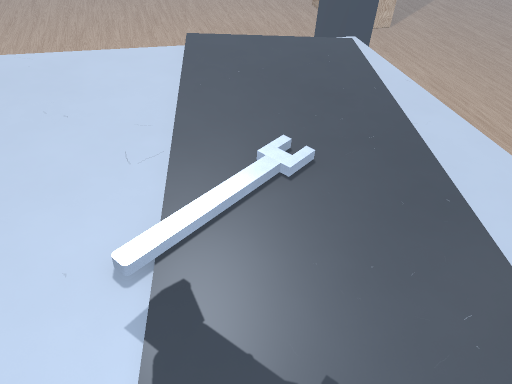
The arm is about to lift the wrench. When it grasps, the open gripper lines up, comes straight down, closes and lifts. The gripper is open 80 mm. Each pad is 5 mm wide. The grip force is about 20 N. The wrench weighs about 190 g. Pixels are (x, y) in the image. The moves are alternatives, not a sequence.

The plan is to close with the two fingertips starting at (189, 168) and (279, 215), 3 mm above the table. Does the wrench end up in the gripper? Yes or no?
Yes

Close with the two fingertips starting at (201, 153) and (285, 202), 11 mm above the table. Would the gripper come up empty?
Yes.

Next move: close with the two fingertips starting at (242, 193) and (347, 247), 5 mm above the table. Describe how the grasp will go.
A finger hits the wrench on the way in.

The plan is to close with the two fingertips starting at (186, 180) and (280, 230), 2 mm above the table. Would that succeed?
Yes

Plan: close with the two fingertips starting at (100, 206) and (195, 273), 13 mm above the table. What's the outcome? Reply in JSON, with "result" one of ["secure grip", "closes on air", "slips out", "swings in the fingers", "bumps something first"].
{"result": "closes on air"}

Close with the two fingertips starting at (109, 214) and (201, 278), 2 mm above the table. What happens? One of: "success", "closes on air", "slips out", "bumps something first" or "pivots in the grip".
success

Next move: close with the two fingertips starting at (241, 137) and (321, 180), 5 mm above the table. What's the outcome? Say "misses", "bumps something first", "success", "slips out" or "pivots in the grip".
success

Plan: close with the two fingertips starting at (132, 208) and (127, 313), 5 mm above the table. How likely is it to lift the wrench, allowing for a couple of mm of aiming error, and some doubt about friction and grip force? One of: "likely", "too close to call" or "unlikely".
too close to call

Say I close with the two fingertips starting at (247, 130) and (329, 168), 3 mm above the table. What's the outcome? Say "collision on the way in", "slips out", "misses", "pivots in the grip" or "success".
success

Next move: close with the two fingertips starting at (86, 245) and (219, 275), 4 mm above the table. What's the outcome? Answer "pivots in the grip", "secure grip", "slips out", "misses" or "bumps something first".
pivots in the grip
